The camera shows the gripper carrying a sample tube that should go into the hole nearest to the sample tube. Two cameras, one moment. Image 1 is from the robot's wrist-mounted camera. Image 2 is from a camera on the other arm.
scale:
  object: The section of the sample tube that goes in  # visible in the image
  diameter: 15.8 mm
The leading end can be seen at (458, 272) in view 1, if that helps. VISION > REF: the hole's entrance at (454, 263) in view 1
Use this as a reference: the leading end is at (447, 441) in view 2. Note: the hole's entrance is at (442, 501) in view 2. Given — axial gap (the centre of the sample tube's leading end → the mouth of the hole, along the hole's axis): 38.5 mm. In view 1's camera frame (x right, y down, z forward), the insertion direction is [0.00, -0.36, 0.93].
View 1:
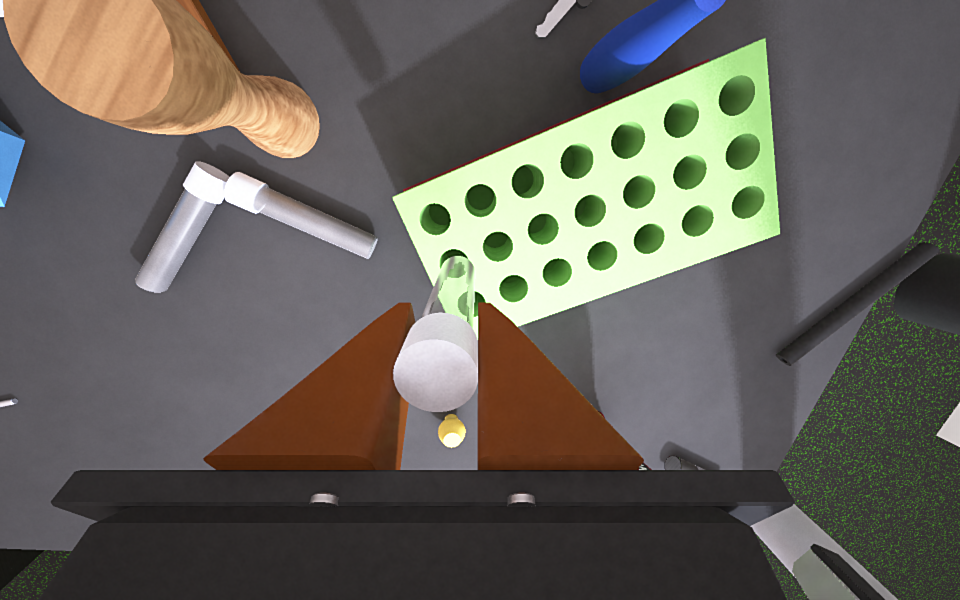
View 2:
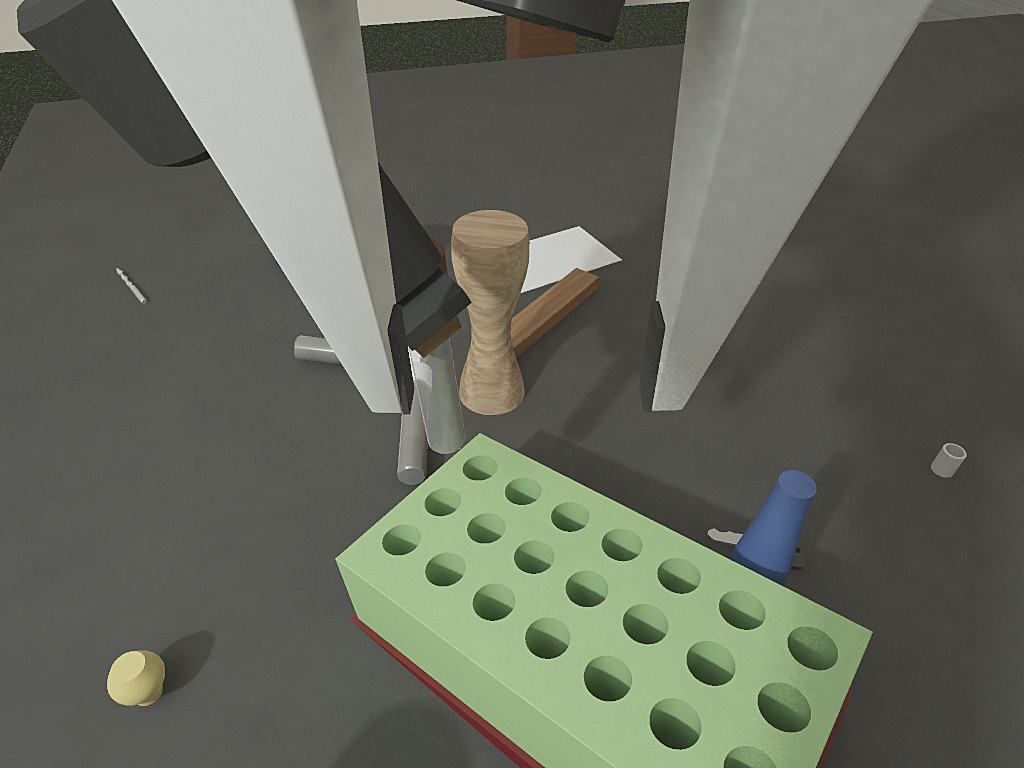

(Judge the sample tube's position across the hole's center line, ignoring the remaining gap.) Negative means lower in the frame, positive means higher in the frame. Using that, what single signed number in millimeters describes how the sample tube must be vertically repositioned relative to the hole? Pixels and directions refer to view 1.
-5.9 mm
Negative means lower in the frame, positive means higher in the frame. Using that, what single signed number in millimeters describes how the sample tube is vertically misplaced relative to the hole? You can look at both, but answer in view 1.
+5.9 mm
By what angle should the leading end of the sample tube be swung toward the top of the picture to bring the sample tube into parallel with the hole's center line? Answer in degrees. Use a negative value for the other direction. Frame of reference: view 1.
0
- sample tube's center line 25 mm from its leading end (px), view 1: (454, 290)
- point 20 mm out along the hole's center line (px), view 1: (451, 273)
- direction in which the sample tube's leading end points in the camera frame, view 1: [0.00, -0.36, 0.93]
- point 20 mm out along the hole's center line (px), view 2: (436, 471)
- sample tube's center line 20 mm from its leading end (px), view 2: (440, 405)
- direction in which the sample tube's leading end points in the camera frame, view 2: [0.07, 0.78, 0.62]
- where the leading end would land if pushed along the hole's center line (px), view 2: (458, 502)
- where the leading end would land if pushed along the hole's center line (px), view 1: (462, 253)
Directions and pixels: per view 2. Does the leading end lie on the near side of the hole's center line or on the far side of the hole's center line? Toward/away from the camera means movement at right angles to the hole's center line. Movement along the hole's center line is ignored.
near side
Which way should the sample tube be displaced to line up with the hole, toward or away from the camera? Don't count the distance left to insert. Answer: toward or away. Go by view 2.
away
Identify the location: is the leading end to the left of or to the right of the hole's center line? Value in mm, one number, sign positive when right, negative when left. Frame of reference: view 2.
+7.0
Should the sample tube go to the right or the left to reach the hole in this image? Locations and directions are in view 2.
The left
